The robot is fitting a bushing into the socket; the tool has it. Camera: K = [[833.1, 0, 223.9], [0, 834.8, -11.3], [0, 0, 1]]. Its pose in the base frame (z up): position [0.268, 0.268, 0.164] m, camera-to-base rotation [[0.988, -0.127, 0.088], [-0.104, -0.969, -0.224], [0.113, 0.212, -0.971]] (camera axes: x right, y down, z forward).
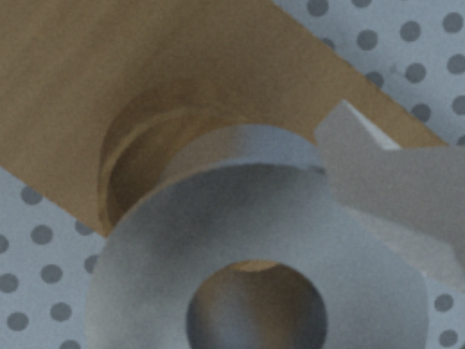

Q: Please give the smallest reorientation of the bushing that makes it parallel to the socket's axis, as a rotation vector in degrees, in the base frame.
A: [2, 6, 0]
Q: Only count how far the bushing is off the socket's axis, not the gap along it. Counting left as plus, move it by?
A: 8 mm
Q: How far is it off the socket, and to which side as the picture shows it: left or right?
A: 8 mm to the right
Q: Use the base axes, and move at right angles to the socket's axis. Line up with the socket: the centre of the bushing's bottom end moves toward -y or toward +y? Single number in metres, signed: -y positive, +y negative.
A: 0.006
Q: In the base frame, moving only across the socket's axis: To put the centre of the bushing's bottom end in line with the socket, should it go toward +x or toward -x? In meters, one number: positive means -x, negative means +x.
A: 0.008
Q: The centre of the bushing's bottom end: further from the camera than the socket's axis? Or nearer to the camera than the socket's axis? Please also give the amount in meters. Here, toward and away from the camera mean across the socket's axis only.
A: 0.005 m nearer
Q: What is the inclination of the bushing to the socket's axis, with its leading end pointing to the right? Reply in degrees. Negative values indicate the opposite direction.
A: 6
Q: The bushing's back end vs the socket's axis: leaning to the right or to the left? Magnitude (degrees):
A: 6° left
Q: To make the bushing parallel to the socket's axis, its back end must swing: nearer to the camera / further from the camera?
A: further
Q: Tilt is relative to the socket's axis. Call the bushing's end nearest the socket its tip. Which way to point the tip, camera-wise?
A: Toward the camera.
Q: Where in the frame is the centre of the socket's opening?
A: [193, 197]
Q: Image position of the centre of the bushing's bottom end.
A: [249, 219]
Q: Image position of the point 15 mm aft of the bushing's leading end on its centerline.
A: [253, 269]
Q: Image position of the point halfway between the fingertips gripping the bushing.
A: [244, 273]
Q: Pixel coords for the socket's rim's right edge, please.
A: [277, 176]
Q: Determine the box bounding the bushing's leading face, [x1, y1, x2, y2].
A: [149, 124, 350, 310]
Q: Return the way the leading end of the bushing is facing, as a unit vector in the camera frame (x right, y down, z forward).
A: [0.00, -0.20, 0.98]
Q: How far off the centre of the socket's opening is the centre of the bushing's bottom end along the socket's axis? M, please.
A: 0.023 m
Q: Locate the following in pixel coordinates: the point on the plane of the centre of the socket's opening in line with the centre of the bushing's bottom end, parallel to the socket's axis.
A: [232, 160]
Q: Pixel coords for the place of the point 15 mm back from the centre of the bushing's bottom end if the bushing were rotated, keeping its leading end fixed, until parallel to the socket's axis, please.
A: [264, 270]
